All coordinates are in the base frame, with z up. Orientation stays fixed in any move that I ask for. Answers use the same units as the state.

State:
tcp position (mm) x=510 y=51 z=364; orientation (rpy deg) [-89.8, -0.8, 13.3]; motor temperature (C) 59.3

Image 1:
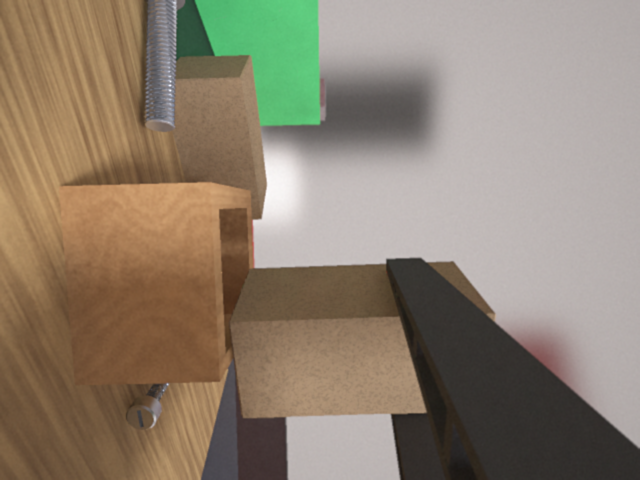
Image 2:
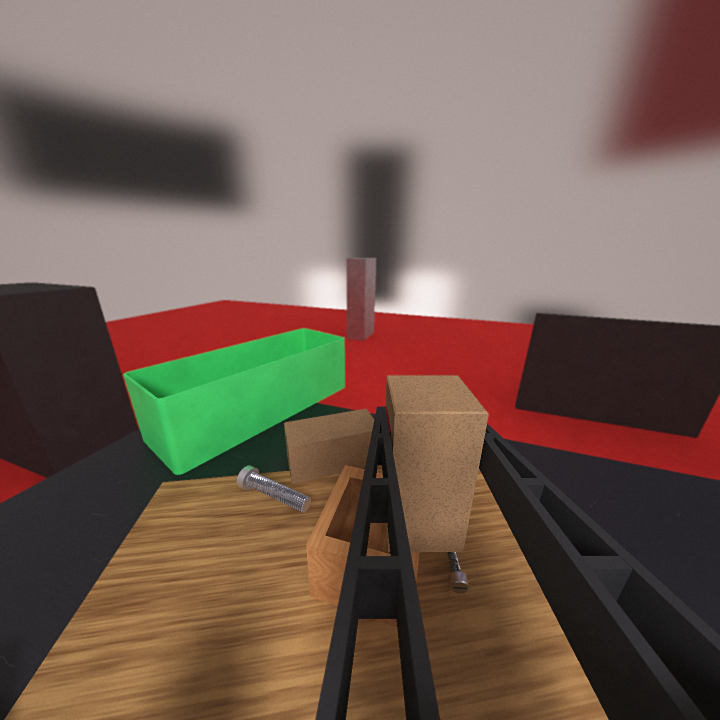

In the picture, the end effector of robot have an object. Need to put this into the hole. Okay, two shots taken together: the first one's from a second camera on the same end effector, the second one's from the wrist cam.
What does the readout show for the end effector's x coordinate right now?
510
